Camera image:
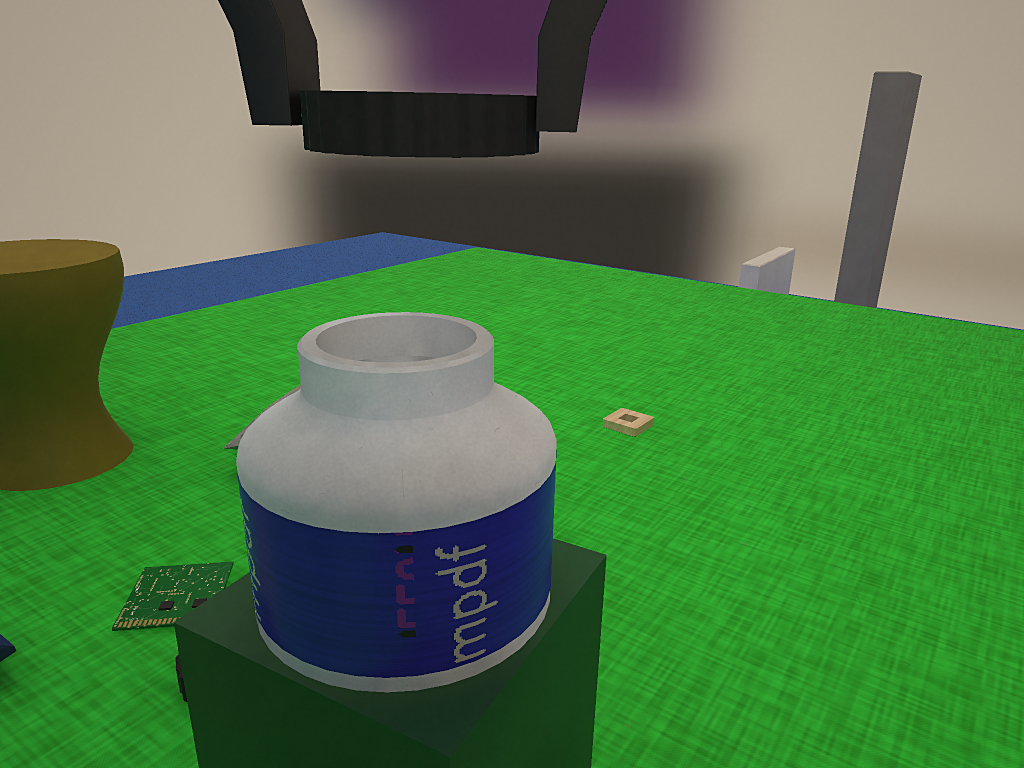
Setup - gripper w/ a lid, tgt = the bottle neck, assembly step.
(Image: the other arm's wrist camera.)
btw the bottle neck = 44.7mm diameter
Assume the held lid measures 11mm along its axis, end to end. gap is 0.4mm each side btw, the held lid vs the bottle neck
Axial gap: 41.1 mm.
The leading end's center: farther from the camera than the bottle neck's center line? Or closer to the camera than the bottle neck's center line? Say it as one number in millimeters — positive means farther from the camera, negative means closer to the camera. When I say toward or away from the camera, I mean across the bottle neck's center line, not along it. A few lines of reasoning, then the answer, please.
Leading end at (423, 149), bottle neck at (397, 336)
Gap along the axis ≈ 41.1 mm
Pushed straight on, it lands at (427, 329)
Its miss has a component of 6.2 px farther from the camera
Scale that way ≈ 1.24 px/mm
Offset = 6.2 / 1.24 = 5.0 mm
=> 5.0

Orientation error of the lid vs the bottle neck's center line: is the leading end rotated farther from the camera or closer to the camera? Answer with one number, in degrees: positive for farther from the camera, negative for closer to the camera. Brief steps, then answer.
If it were straight, the lid would be seen about 87° from end-on
It's seen about 87° from end-on
Its tail end leans 87 - 87 = 0°
=> 0
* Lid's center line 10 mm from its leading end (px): (422, 100)
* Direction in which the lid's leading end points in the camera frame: [-0.02, 0.94, 0.35]
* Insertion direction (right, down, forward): [-0.02, 0.94, 0.35]
